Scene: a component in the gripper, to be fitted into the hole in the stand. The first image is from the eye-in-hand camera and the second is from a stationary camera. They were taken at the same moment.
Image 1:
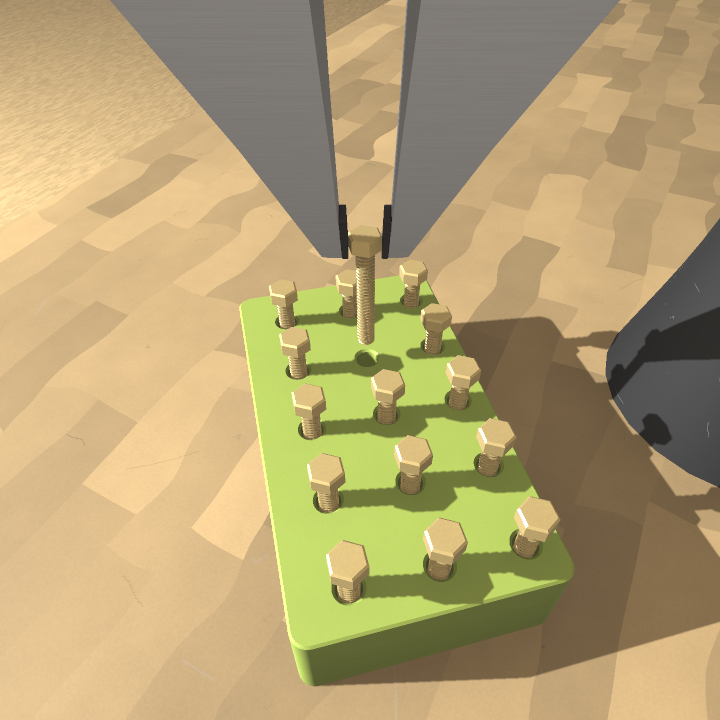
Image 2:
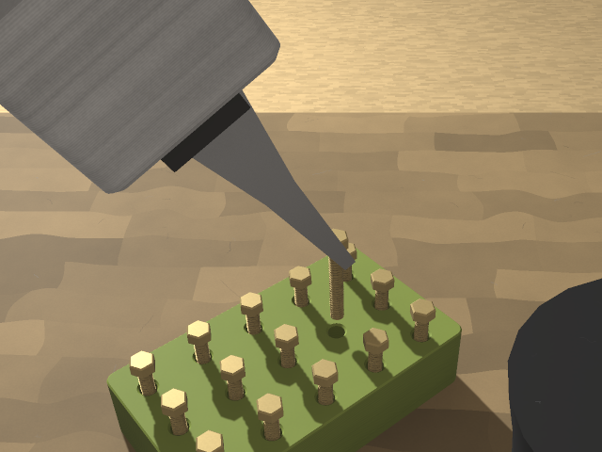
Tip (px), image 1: (366, 339)
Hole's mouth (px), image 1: (366, 357)
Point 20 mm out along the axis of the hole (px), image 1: (367, 315)
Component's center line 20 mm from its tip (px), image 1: (365, 294)
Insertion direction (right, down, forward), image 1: [0.00, 0.70, 0.72]
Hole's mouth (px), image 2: (336, 330)
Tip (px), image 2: (337, 315)
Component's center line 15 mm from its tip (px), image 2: (336, 289)
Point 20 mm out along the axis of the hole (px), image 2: (335, 296)
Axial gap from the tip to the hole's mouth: 8.6 mm
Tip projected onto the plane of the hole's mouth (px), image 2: (337, 329)
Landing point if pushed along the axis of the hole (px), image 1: (366, 356)
